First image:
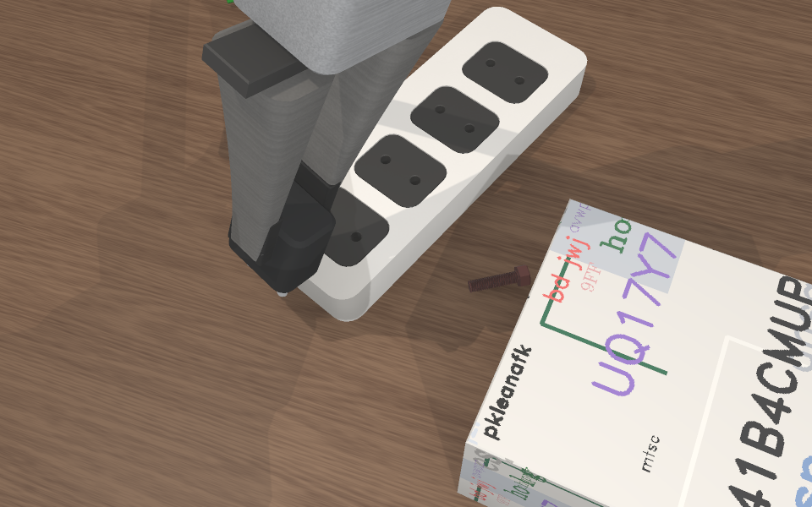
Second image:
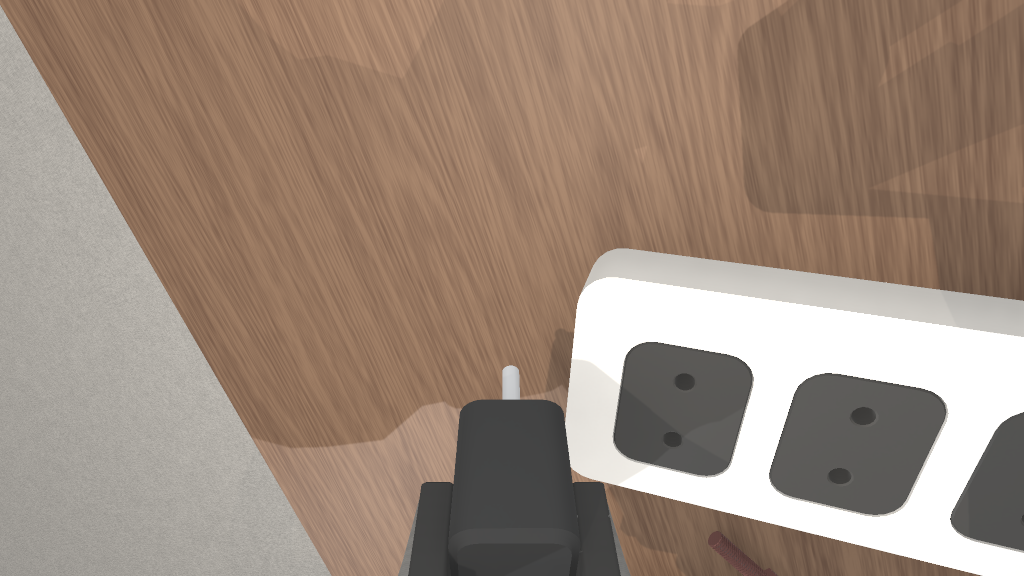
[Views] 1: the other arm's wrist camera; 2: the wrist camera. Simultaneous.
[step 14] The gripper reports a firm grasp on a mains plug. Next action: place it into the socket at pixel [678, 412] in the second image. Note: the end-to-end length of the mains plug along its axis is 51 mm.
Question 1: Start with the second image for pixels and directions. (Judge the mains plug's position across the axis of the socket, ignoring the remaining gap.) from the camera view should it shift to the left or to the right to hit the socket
to the right

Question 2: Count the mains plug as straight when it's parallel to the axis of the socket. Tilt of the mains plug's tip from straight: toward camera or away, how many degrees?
Toward, 8.1°

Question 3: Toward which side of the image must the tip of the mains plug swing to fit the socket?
Right

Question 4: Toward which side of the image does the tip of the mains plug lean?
Left
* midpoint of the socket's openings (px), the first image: [341, 225]
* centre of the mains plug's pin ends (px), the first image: [266, 278]
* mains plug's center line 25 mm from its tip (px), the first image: [276, 244]
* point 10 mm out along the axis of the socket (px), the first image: [338, 213]
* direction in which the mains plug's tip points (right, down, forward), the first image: [-0.31, 0.57, 0.76]
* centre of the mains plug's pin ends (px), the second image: [510, 396]
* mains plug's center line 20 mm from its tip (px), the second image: [511, 456]
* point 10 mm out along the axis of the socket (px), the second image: [677, 435]
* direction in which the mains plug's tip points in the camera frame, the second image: [-0.01, -0.57, 0.82]
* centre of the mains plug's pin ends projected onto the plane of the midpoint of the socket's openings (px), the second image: [520, 377]
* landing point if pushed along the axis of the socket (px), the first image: [270, 288]

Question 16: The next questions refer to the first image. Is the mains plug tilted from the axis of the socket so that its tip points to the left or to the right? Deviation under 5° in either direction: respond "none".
left

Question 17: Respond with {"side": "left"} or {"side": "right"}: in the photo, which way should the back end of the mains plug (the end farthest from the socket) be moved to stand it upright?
{"side": "left"}

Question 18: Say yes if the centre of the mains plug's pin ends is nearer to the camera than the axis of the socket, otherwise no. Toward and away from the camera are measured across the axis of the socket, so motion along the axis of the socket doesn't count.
yes

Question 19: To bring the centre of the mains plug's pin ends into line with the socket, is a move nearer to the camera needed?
no
